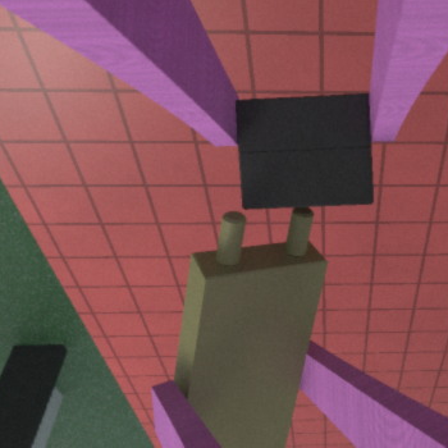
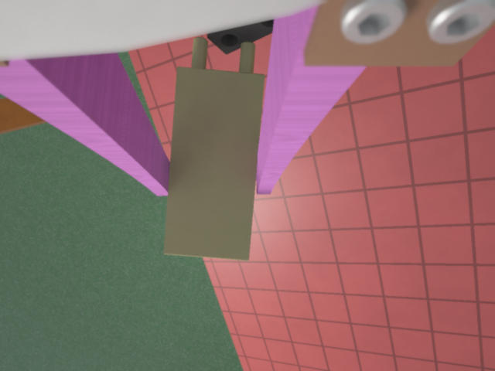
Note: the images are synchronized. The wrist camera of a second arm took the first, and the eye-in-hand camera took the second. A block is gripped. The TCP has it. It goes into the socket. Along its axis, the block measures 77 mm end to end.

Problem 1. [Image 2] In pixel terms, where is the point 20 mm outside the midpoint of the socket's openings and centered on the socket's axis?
[250, 80]
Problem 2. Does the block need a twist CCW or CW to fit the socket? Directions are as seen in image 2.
It needs a 35.2° twist CCW.
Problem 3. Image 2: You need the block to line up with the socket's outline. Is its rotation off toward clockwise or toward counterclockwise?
It's off toward clockwise.
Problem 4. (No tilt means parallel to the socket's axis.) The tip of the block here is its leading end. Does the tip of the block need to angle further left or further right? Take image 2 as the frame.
Further left
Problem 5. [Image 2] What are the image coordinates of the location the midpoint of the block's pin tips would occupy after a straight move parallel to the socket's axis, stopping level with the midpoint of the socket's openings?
[224, 37]
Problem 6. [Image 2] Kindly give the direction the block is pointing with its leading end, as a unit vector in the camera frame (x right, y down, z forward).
[0.08, -1.00, -0.05]
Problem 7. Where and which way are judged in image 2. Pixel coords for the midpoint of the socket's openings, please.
[248, 30]
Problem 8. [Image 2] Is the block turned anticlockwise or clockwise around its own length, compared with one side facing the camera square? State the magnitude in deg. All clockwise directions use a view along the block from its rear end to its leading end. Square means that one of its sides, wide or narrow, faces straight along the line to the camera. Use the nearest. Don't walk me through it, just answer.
4.8 deg anticlockwise
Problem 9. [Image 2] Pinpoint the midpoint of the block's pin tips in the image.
[224, 41]
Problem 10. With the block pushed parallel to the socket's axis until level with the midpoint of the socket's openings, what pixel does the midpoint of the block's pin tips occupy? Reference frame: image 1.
[270, 205]
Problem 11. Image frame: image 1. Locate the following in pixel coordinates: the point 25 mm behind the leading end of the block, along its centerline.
[253, 303]
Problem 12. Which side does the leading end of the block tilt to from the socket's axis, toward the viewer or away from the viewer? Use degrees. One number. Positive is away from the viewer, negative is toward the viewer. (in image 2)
-19.3
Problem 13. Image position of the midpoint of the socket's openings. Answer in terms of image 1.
[310, 201]
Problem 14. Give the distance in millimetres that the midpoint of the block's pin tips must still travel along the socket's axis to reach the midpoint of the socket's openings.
1.7 mm
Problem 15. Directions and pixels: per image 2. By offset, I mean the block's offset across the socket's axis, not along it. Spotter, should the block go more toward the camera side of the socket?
Yes
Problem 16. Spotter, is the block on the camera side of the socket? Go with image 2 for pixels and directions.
No
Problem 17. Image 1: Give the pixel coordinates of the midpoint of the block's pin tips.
[270, 212]
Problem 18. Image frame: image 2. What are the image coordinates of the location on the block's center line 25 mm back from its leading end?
[219, 111]
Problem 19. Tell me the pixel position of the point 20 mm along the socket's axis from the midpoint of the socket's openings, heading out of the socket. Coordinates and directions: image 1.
[315, 285]
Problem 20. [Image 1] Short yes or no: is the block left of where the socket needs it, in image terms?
Yes
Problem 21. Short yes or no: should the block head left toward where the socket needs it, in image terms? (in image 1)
No
